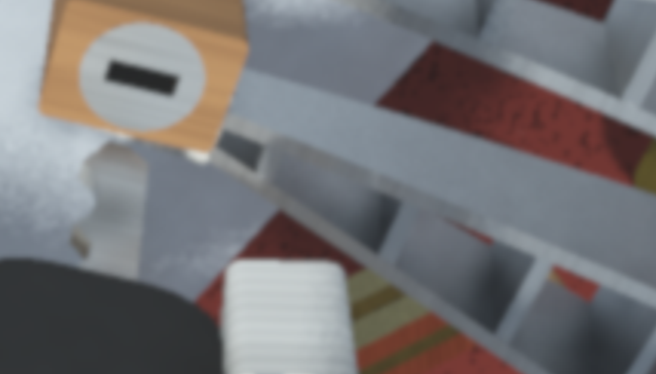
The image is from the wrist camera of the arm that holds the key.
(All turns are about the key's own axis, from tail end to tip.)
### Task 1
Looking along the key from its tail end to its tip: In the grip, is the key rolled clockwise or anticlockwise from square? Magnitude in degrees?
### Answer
12.5° clockwise

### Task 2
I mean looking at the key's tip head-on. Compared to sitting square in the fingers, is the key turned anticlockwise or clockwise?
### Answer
Anticlockwise

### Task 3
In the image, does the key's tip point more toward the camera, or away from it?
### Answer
Away

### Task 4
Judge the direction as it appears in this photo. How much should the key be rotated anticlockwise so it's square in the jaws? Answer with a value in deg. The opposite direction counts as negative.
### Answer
12.5
